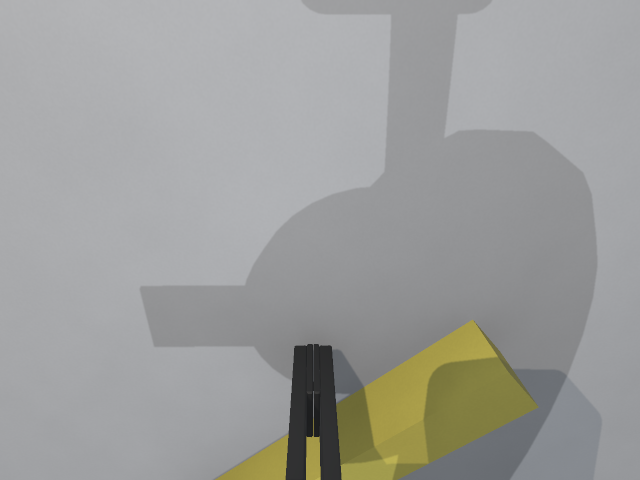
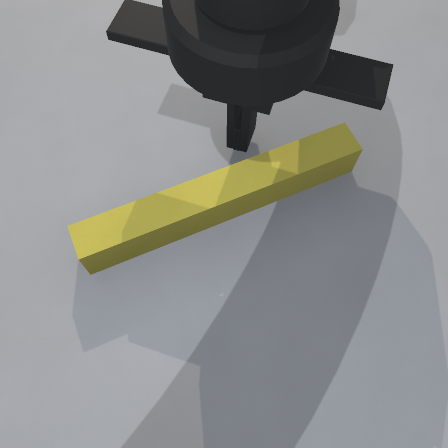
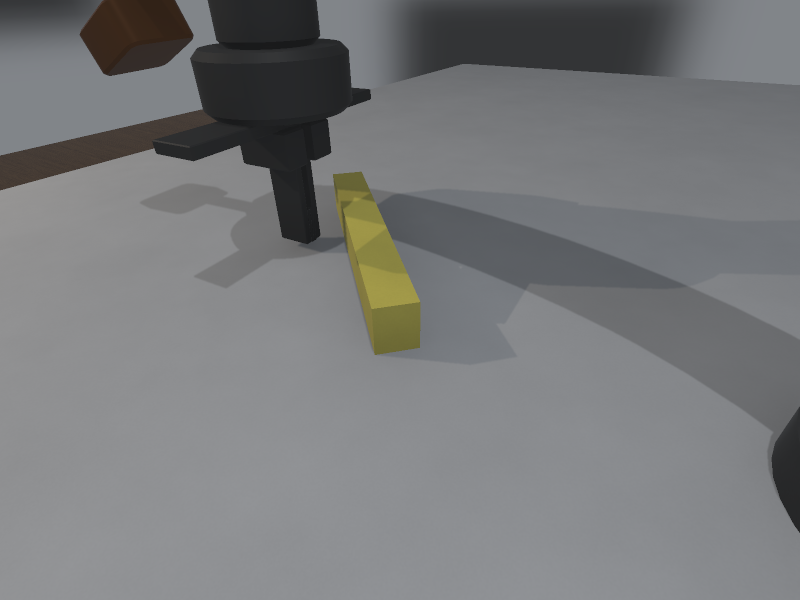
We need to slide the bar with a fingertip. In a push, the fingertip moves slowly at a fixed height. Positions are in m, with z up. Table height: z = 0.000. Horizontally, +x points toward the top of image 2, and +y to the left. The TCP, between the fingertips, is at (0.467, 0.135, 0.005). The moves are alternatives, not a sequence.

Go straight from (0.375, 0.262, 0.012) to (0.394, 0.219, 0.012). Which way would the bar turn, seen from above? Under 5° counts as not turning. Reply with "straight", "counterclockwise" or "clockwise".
straight

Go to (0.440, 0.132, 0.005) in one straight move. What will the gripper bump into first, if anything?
The bar

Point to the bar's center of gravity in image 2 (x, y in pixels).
(221, 196)

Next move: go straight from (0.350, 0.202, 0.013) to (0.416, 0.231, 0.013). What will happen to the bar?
It slides, and turns clockwise by about 25° (seen from above).

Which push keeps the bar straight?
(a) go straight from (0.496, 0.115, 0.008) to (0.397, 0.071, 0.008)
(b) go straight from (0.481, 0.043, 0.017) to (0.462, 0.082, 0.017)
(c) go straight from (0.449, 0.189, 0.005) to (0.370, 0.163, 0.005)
(b)

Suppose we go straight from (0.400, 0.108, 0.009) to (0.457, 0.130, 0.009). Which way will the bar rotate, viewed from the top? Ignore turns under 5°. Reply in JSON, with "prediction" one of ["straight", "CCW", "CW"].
{"prediction": "CCW"}

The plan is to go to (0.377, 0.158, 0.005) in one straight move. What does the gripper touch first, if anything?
The bar

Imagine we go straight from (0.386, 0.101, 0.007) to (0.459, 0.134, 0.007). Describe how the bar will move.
It slides, and turns counterclockwise by about 30° (seen from above).

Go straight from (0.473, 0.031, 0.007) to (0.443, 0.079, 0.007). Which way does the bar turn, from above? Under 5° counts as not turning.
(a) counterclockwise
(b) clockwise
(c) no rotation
c
